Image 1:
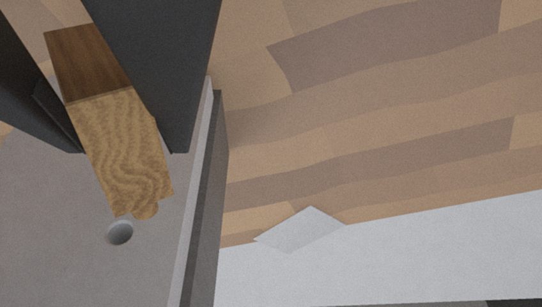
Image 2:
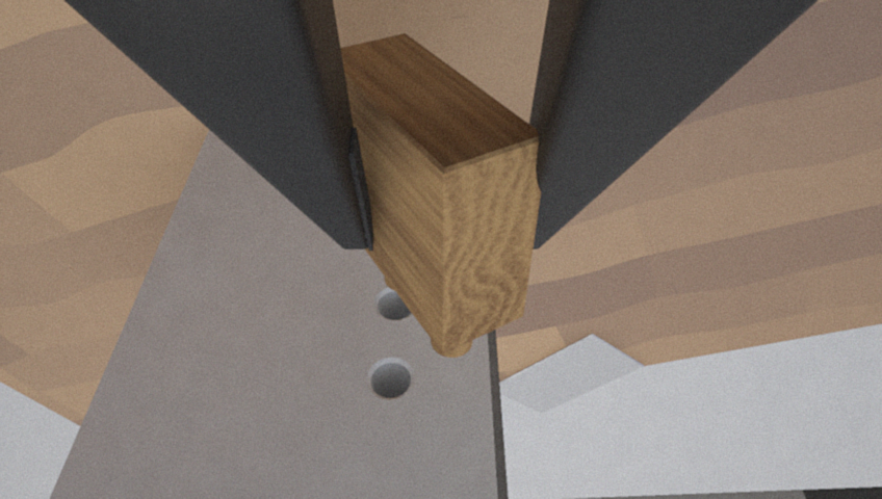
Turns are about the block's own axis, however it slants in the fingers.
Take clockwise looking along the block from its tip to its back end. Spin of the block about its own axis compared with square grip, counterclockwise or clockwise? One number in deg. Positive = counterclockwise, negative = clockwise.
-31
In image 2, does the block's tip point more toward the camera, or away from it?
away
